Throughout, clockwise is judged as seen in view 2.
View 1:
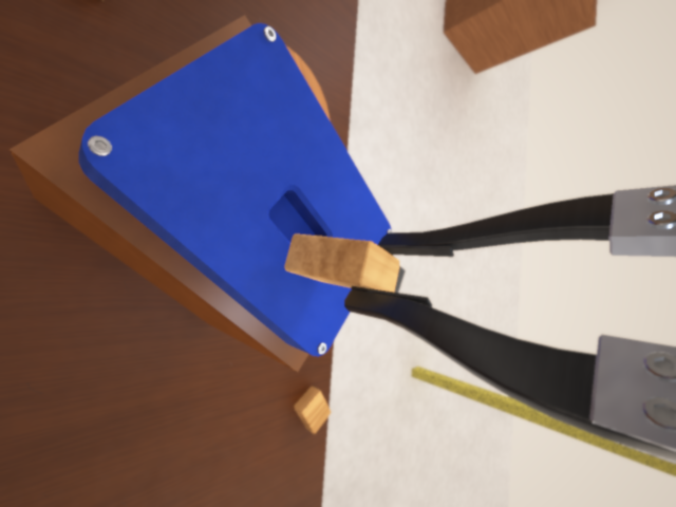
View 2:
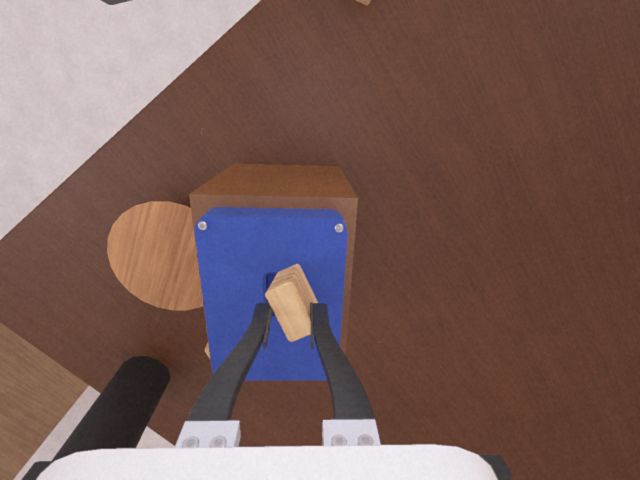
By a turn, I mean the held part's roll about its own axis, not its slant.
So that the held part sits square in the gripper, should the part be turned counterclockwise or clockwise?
clockwise
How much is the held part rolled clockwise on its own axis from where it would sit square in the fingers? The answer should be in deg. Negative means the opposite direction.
-26
